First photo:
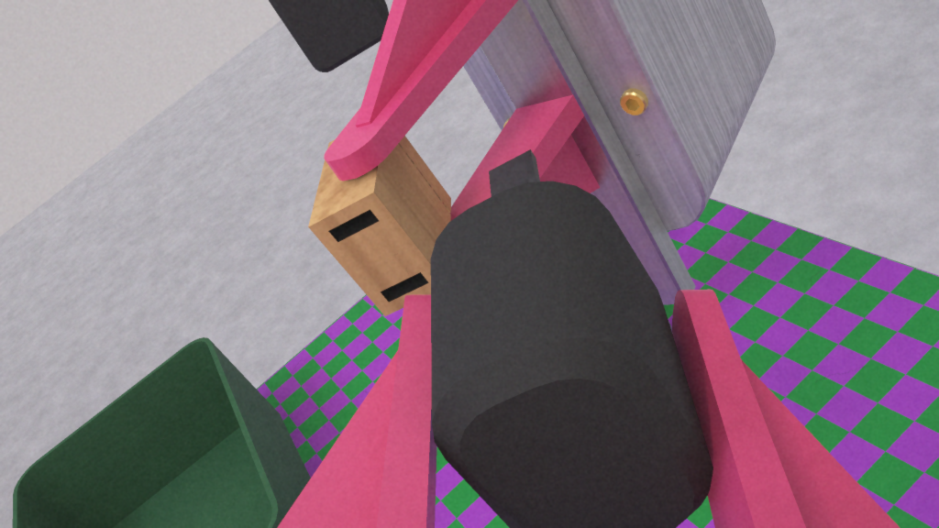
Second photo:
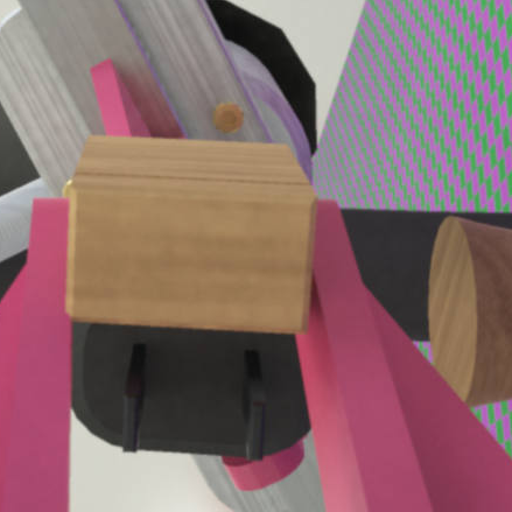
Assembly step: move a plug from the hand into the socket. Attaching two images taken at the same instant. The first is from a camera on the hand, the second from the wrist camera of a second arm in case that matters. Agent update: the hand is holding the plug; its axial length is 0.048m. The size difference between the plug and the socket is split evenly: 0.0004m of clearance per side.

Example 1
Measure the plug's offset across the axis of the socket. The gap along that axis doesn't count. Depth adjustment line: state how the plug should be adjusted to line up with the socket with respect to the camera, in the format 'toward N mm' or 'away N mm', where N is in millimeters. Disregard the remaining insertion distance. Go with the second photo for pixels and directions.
toward 24 mm
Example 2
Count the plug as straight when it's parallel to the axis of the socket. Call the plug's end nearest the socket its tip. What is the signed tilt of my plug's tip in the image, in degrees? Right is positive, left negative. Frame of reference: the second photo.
-2°
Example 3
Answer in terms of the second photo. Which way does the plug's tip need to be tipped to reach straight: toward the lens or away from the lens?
Away from the lens, by 2°.
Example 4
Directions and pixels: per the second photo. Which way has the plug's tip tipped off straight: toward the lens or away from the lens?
Toward the lens, by 2°.
